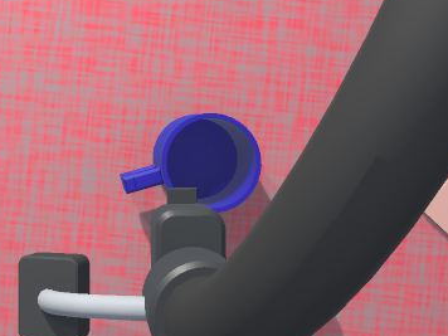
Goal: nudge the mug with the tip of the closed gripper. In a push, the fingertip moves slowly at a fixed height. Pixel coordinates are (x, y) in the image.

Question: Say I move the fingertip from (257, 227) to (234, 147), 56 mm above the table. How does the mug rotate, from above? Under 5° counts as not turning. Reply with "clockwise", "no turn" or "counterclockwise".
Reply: counterclockwise
